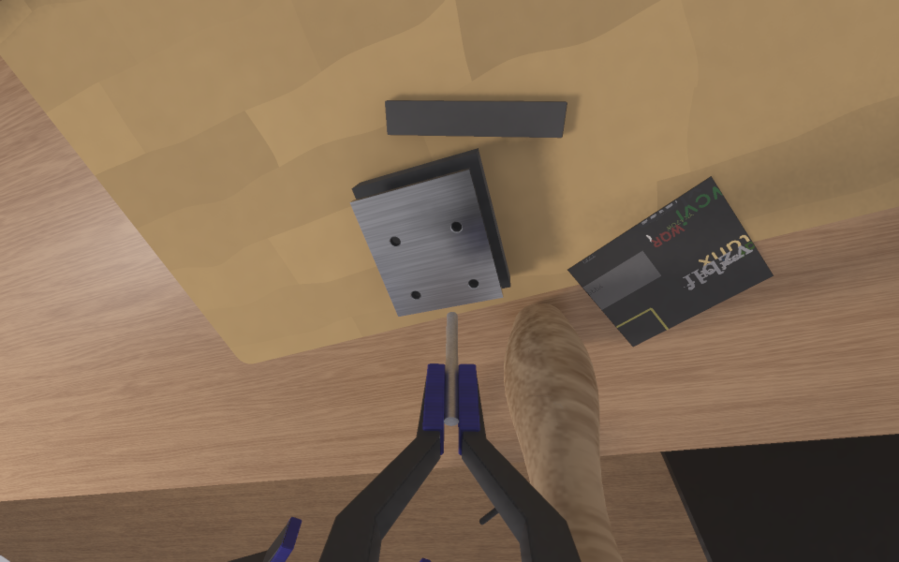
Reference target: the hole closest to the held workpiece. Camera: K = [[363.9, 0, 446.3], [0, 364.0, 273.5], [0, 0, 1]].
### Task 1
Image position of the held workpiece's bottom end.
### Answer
[452, 315]
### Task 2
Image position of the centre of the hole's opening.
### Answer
[473, 284]
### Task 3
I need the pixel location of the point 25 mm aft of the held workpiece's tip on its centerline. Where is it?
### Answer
[451, 358]
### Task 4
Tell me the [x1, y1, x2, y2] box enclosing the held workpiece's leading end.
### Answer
[446, 311, 457, 320]
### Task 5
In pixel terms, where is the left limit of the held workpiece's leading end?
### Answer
[446, 315]
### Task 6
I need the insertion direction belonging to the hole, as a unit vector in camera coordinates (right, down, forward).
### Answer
[0.13, -0.47, 0.87]
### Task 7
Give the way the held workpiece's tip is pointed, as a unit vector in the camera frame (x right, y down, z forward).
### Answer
[0.02, -0.57, 0.82]
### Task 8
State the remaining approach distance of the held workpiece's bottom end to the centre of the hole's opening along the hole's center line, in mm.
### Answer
30.5 mm
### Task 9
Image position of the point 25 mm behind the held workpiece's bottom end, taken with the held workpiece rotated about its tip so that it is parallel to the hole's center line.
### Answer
[444, 353]
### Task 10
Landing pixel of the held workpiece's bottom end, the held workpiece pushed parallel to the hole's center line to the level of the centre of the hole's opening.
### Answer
[458, 282]
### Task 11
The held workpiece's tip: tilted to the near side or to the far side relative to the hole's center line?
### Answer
near side
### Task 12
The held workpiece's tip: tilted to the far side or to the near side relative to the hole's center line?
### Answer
near side
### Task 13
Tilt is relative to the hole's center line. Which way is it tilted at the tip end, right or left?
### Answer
left
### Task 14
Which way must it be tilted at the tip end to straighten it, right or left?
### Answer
right
